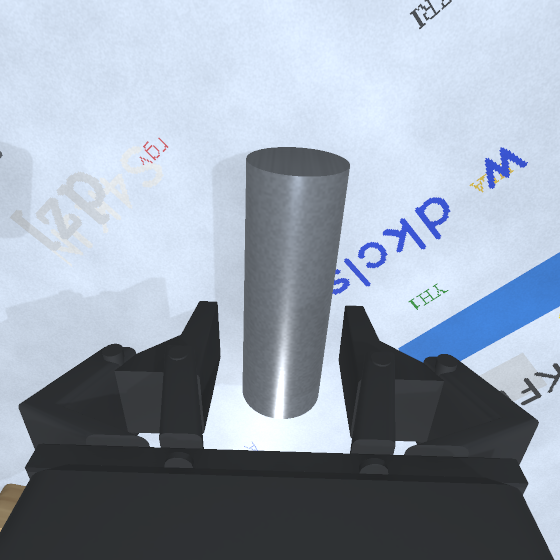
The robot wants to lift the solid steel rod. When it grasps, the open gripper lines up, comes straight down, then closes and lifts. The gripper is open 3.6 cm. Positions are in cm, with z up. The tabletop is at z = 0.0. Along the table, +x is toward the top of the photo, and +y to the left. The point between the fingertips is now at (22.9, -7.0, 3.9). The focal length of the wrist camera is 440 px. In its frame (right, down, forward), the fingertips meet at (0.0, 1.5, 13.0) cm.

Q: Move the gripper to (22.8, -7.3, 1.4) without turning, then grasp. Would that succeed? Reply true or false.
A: true

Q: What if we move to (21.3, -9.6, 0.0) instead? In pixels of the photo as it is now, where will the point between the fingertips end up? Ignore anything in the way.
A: (347, 305)

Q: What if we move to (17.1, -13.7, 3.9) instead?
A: (466, 464)
